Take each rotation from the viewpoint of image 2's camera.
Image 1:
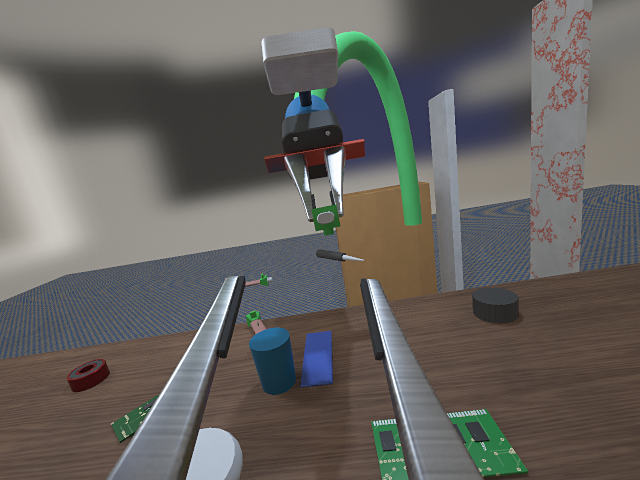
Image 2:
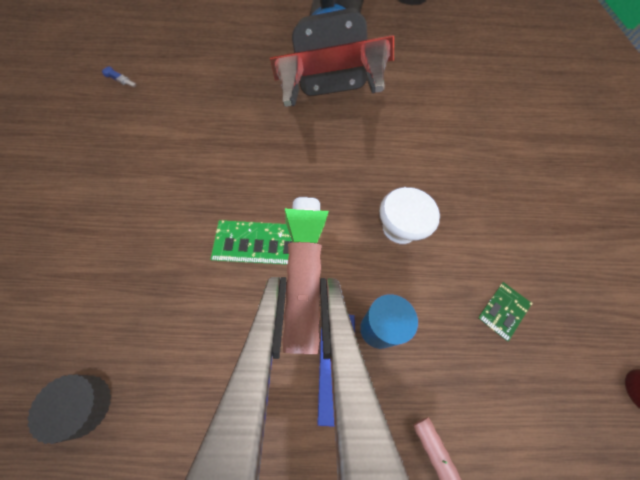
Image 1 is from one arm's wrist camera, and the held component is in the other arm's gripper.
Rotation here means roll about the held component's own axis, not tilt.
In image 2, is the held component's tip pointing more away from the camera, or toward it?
Away
